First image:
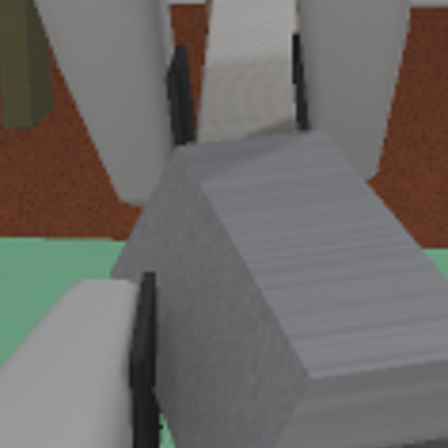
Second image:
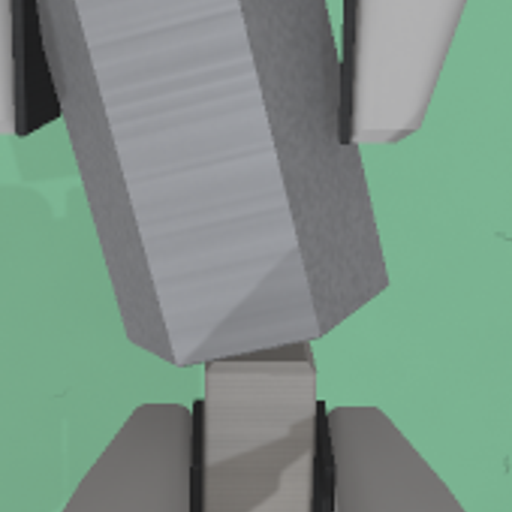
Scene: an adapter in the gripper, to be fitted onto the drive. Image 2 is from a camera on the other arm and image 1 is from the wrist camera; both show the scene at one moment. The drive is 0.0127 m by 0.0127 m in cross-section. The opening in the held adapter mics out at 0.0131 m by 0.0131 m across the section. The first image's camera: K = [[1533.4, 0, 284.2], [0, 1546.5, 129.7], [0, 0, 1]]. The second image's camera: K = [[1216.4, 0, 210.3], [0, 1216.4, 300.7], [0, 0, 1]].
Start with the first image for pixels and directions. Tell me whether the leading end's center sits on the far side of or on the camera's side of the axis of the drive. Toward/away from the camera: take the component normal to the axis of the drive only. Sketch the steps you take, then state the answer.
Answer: The first image: leading end at (252,254), drive at (250,249)
The second image: leading end at (257,315), drive at (259,347)
Let g be the gap along the axis, d the offset away from the first image's camera, and s the offset to the right in the first image
s ≈ 0.2 mm
In the first image it looks 0.5 mm out along the axis: 0.45 g + 0.89 d = 0.5
In the second image it looks 3.6 mm out along the axis: 0.95 g + 0.31 d + 0.03 s = 3.6
Solving: g = 4.3 mm, d = -1.6 mm
So: Camera's side
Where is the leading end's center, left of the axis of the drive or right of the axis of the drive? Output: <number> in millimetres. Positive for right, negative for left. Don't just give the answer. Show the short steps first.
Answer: Leading end at (252,254), drive at (250,249)
Gap along the axis ≈ 4.3 mm
Pushed straight on, it lands at (252,236)
Its miss has a component of 1.7 px right
Scale that way ≈ 9.14 px/mm
Offset = 1.7 / 9.14 = 0.2 mm
So: 0.2
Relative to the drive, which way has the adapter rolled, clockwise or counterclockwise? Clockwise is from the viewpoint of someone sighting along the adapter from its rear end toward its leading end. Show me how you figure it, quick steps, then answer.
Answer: Across its leading end, its midline runs from (118,271) to (380,237)
Matched to the drive, that would run from (119,283) to (380,226)
So it's rolled about 5° clockwise
So: Clockwise
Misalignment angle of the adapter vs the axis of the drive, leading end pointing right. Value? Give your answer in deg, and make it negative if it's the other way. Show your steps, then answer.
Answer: Leading end at (252,254)
30 mm back along its center line: (335,395)
If it were straight, that would be at (248,409)
The difference has a component of 87.1 px right
At about 11.26 px/mm, that's 87.1 / 11.26 = 7.7 mm
Its rear end leans asin(7.7 / 30) = 15° that way, so its leading end points left
So: -15
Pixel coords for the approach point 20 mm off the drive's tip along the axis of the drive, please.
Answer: (248,342)
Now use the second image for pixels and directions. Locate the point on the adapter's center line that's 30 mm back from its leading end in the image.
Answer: (190,57)
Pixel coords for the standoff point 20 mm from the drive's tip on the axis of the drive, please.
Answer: (263,177)
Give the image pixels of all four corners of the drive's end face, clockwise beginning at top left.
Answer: (213,332), (302,333), (308,362), (213,361)
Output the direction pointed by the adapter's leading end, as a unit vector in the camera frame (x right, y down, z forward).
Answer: [0.25, 0.93, 0.26]
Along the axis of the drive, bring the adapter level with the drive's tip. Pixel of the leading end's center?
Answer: (256,351)
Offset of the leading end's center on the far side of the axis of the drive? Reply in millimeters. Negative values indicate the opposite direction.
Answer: -1.6
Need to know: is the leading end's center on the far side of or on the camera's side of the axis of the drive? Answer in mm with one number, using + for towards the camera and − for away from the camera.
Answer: 1.6
